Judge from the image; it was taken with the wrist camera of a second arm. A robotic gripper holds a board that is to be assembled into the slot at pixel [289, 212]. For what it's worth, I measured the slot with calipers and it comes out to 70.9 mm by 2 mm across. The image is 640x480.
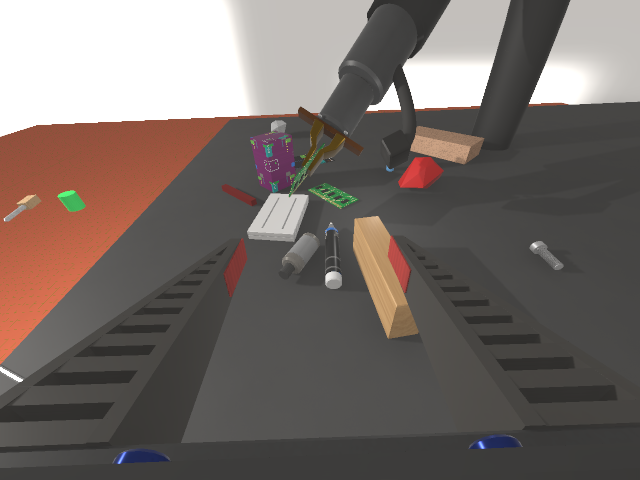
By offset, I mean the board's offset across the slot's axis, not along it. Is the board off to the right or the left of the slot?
It's off to the right.
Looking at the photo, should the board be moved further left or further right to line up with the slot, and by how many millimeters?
Further left, 20 mm
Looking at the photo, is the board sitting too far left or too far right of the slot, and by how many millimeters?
Too far right, 20 mm
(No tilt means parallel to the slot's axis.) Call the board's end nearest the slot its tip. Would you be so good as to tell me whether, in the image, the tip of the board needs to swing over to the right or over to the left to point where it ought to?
It needs to swing 17° over to the right.
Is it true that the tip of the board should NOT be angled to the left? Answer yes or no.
yes
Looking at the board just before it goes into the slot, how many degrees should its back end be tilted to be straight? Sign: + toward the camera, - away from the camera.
-25°
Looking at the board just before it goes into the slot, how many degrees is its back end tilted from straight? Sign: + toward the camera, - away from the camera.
+25°
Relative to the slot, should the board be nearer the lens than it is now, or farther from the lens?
Nearer
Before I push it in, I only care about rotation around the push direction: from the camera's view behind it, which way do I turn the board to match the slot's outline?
Counterclockwise
